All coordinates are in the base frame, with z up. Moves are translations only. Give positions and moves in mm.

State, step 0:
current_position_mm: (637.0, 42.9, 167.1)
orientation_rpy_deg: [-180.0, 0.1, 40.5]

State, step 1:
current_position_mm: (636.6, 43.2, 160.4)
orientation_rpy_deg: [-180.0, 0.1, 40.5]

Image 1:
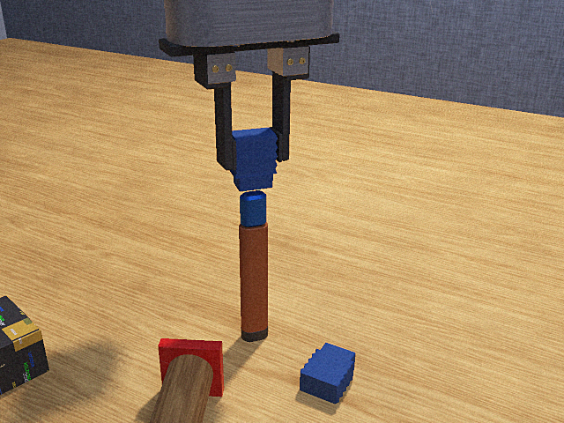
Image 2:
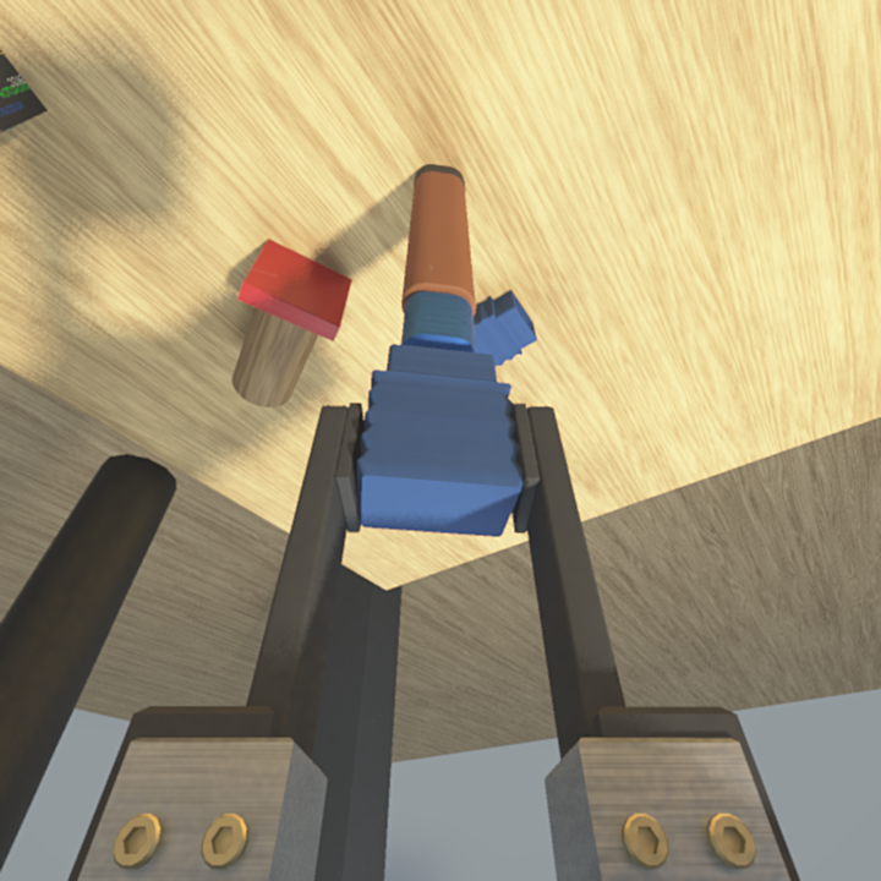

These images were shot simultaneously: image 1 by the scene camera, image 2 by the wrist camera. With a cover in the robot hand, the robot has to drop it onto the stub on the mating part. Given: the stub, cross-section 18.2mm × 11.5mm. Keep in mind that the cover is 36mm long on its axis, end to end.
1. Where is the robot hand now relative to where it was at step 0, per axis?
(-0.4, 0.3, -6.7)
